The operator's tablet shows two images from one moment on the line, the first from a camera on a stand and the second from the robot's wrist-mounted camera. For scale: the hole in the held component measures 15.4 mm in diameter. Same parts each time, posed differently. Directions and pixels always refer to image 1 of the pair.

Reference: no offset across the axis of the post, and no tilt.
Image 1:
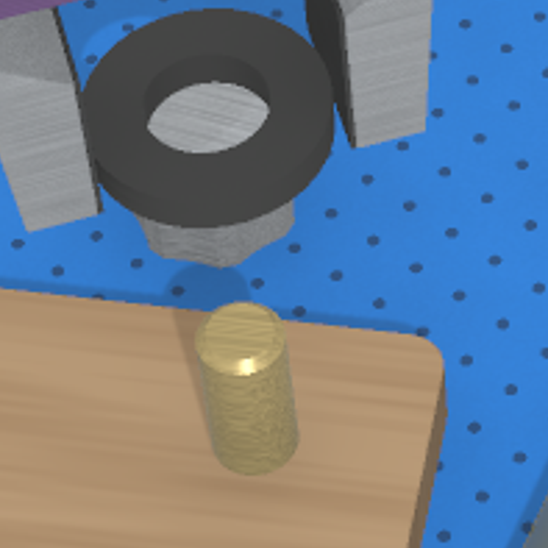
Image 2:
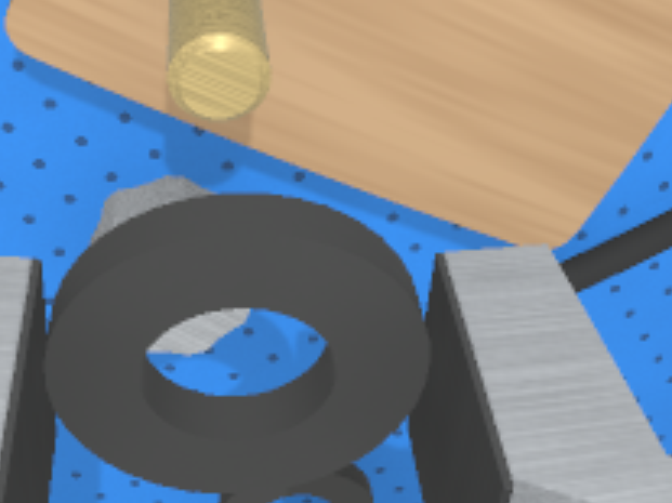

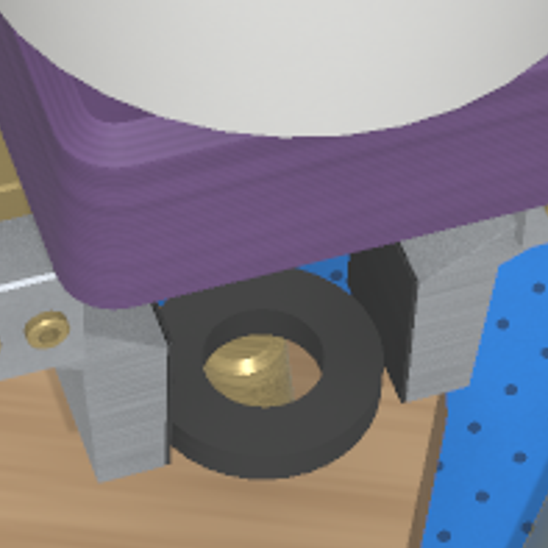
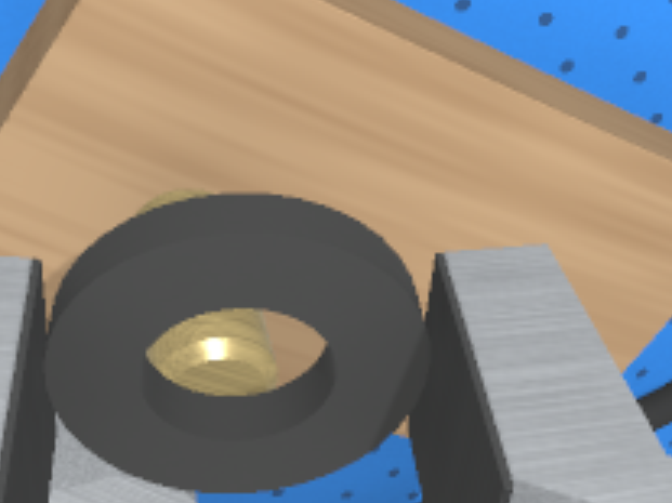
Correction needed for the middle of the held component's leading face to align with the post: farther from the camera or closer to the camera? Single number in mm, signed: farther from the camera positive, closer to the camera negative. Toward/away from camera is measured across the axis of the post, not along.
12

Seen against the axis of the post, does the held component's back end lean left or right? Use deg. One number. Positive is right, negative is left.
7

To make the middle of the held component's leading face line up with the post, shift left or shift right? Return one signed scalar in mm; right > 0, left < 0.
-2
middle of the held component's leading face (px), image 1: (261,383)
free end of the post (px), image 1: (239,331)
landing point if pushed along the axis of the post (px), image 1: (264,403)
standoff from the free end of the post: 4 mm

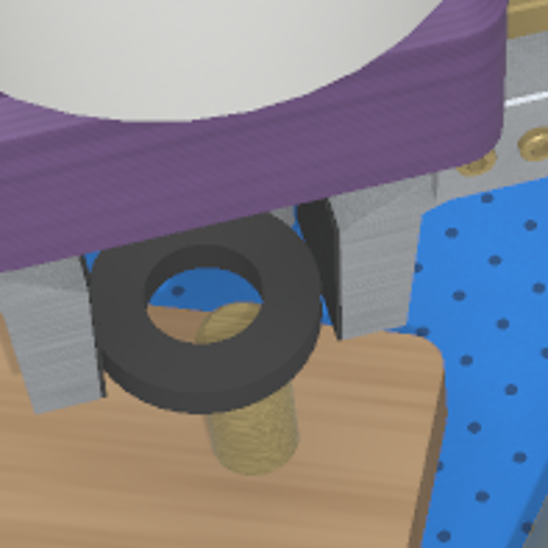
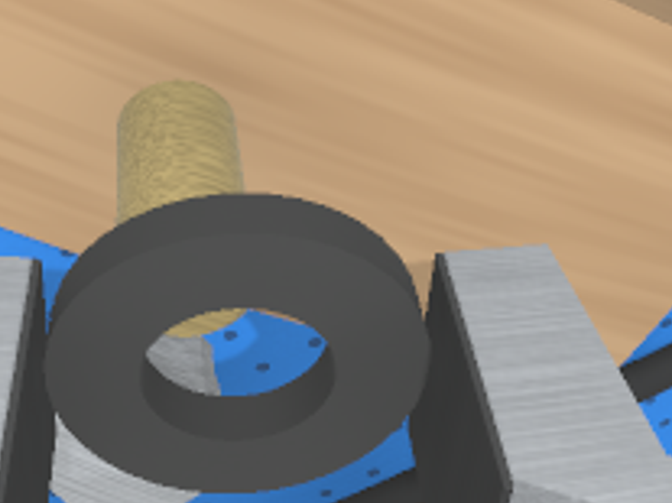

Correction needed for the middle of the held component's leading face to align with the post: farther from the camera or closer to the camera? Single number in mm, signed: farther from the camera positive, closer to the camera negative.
-2

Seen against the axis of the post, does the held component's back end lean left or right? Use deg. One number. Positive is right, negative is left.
3

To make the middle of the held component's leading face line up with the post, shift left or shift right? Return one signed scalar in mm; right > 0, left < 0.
4
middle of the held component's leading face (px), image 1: (205,316)
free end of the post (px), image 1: (239,331)
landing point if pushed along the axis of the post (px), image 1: (206,325)
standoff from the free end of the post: 2 mm
